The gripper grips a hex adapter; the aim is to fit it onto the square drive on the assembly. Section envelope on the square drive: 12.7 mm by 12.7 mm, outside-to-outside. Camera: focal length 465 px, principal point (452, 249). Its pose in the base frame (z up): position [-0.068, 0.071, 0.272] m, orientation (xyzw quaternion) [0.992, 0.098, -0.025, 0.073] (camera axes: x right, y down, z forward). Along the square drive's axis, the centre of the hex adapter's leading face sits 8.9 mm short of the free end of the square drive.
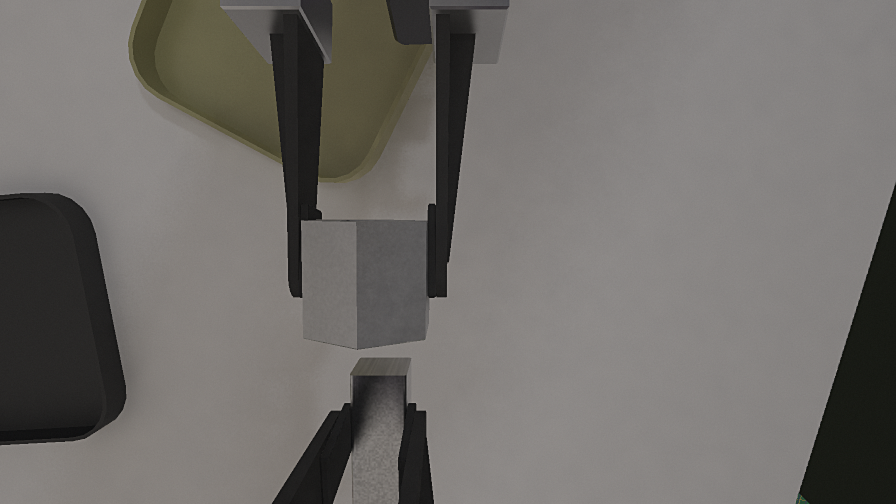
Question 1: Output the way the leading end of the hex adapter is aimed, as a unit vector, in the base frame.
[0.18, -0.98, 0.06]
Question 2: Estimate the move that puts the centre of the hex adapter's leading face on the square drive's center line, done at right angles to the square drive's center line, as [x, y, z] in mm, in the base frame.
[2.1, 0.3, -2.0]
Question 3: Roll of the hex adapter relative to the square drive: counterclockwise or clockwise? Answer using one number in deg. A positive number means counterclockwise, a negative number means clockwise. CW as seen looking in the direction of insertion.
0
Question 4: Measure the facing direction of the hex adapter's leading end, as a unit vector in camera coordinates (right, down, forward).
[-0.01, 1.00, 0.08]
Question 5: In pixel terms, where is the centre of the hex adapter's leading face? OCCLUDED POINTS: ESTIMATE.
(370, 330)
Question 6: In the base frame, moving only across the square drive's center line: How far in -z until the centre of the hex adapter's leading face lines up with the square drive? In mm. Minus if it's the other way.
+2.0
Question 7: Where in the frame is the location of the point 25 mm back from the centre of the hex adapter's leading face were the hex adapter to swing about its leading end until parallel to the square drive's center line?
(368, 220)
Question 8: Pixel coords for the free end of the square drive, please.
(382, 365)
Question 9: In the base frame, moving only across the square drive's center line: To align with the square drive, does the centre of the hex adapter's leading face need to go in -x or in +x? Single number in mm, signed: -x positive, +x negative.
-2.1
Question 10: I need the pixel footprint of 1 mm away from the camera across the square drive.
1.4
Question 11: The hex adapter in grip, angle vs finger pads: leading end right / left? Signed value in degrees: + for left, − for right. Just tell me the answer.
+1
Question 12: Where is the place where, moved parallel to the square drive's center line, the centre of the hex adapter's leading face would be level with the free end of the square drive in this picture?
(371, 368)
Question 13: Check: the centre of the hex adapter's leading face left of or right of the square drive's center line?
Left
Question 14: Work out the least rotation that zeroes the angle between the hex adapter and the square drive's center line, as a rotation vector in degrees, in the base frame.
[0, 0, 1]
